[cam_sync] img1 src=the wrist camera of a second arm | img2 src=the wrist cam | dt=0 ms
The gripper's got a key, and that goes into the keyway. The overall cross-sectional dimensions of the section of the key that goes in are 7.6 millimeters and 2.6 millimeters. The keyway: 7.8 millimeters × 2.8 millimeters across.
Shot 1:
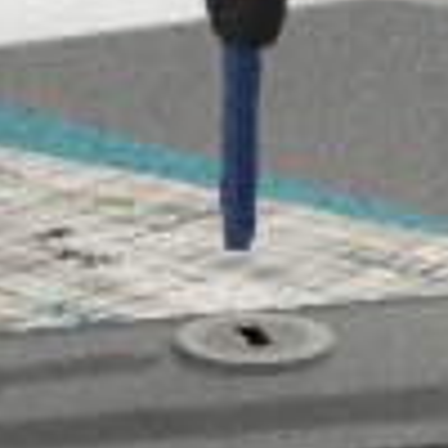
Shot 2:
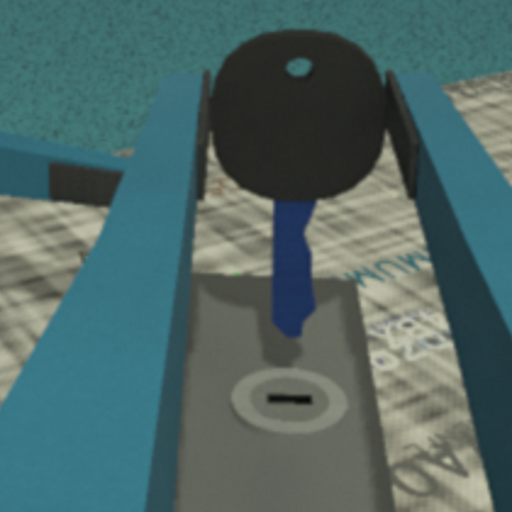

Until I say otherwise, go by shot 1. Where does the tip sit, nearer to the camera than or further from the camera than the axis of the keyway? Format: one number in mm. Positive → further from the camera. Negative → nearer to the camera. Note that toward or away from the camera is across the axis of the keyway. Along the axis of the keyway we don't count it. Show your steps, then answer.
Shot 1: tip at (236, 248), keyway at (254, 336)
Shot 2: tip at (294, 333), keyway at (289, 399)
Let g be the gap along the axis, d the offset away from shot 1's camera, and s the offset to the right in shot 1
s ≈ -2.4 mm
In shot 1 it looks 10.8 mm out along the axis: 0.95 g + 0.32 d = 10.8
In shot 2 it looks -0.2 mm across the axis (right is positive): 0.98 d - 0.2 s = -0.2
Solving: g = 11.6 mm, d = -0.7 mm
Final answer: -0.7
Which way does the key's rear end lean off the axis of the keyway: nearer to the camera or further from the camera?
nearer
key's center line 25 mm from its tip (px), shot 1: (239, 44)
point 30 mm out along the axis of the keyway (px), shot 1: (256, 97)
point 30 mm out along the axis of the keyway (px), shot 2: (302, 242)
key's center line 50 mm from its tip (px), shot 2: (299, 44)
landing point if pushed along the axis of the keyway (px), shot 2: (289, 391)
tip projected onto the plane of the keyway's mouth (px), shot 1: (235, 338)
